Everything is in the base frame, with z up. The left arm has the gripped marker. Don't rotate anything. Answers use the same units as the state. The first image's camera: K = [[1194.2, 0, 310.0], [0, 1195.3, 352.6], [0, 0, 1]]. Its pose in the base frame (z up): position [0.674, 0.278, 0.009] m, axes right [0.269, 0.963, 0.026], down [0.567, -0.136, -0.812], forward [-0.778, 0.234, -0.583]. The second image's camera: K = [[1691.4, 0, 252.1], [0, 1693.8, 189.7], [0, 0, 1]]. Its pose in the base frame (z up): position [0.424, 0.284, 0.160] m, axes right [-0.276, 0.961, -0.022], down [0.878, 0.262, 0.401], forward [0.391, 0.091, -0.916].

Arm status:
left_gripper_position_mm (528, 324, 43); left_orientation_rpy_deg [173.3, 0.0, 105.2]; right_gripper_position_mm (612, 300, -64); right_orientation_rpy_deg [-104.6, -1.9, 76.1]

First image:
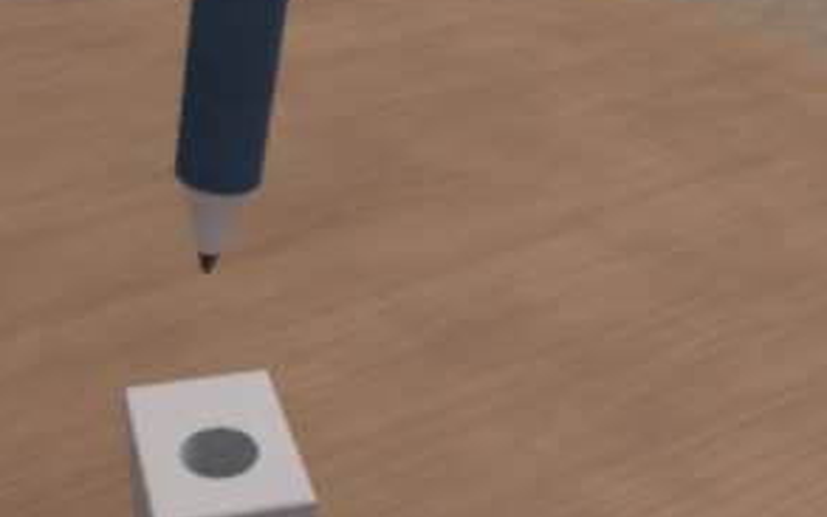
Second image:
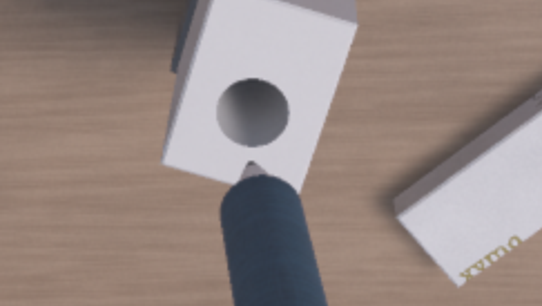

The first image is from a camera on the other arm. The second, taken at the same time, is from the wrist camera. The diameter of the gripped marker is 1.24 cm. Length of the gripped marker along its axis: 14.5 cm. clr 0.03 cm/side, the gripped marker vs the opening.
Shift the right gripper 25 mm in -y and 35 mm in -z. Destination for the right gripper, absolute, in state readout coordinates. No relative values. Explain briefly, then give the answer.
Now at (612, 300, -64)
Move by (0, -25, -35)
x: 612 + 0 = 612
y: 300 - 25 = 275
z: -64 - 35 = -99
So: (612, 275, -99)
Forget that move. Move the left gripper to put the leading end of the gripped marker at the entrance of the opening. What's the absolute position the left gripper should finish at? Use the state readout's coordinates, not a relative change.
(532, 325, 11)
